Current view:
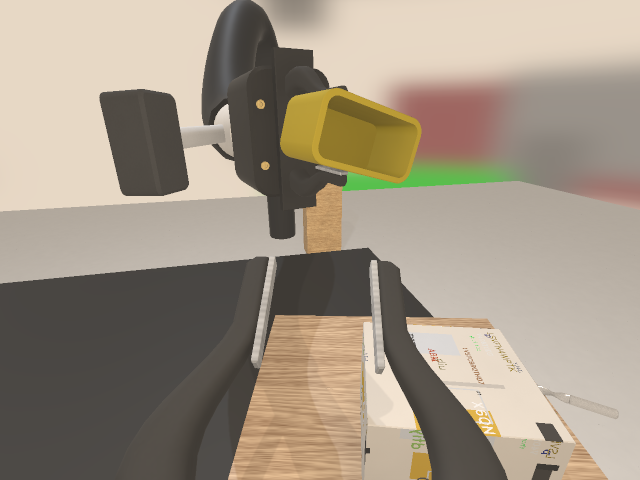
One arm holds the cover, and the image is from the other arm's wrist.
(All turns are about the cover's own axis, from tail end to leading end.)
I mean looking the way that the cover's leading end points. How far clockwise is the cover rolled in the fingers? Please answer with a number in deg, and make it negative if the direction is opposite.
-16
